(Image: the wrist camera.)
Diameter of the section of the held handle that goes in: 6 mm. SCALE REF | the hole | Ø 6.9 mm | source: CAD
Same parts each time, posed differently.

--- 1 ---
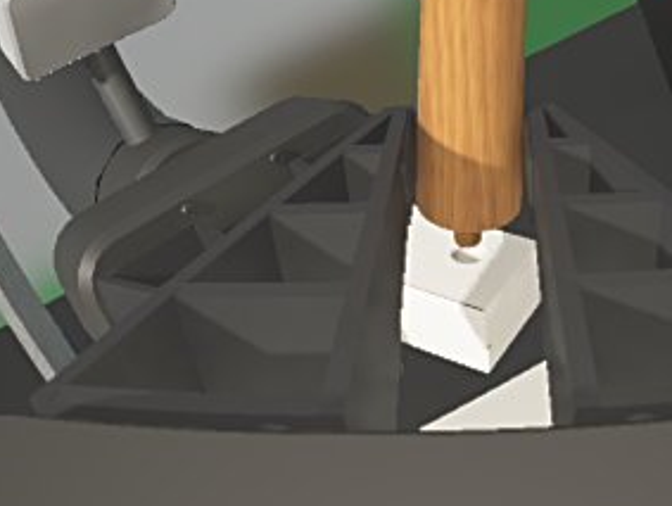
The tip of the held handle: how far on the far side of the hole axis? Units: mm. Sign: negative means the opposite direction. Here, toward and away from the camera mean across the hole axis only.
-4.8
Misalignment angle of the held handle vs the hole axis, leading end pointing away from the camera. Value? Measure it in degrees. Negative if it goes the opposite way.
2.8
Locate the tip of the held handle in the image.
[467, 240]
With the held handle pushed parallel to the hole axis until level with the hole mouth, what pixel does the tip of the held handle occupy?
[469, 266]

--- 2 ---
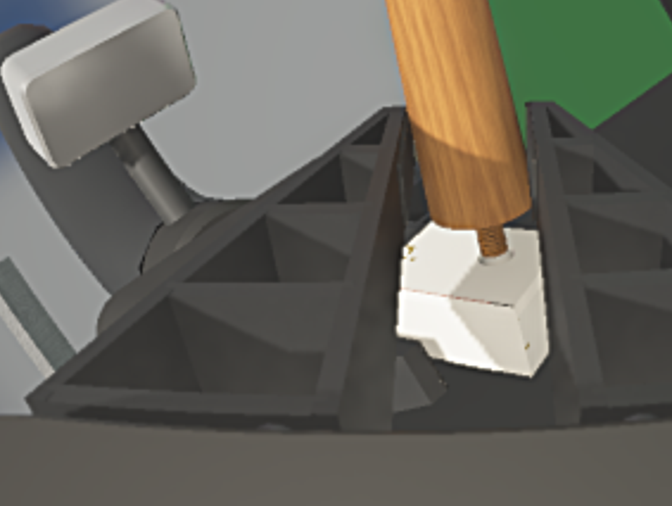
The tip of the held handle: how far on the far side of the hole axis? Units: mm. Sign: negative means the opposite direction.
-1.5
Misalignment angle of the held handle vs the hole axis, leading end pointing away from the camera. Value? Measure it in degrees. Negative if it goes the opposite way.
-3.6
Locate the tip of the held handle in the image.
[494, 251]
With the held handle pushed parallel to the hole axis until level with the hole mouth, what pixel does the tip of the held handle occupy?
[496, 259]

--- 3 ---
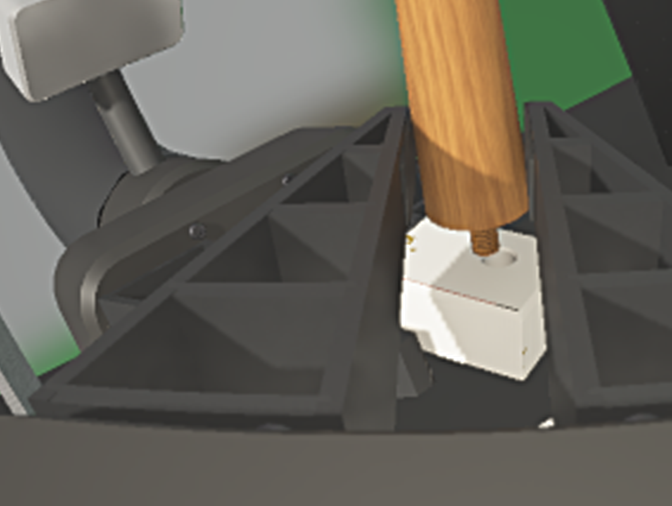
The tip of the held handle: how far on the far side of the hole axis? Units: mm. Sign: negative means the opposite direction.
-1.3
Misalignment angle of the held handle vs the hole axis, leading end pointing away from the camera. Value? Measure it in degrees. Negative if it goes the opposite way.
-1.2
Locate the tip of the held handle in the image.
[486, 249]
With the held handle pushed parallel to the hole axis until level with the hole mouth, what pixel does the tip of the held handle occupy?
[487, 260]
